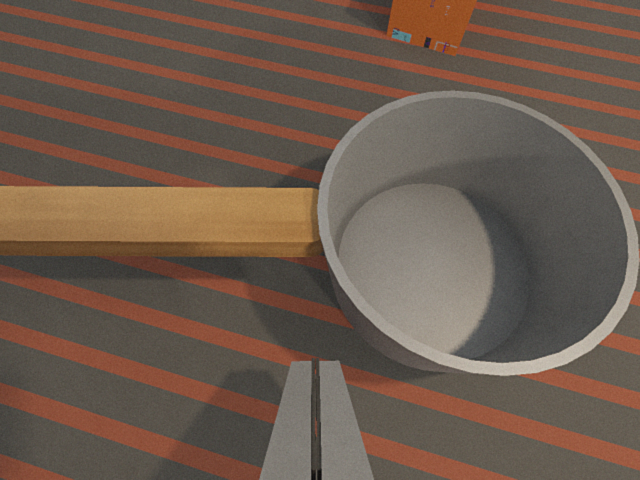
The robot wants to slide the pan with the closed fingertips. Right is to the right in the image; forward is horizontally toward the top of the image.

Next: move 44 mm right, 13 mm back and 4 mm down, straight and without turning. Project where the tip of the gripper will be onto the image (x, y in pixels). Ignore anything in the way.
(446, 418)

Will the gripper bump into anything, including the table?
No.

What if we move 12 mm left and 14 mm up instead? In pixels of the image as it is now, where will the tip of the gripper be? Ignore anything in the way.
(276, 371)

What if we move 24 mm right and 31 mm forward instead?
(379, 288)

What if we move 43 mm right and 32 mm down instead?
(418, 383)

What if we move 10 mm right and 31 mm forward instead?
(343, 287)
